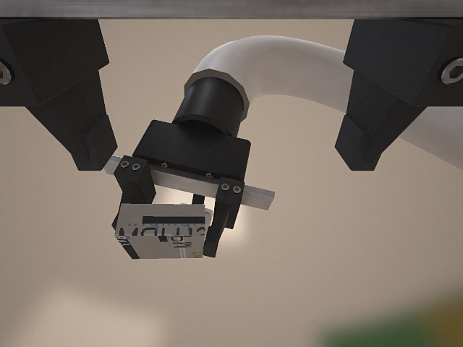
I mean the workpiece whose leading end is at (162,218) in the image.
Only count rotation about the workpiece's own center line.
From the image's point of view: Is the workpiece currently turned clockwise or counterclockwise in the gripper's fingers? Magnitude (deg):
14° counterclockwise
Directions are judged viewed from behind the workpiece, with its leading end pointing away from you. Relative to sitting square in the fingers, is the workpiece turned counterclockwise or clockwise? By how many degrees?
14° clockwise
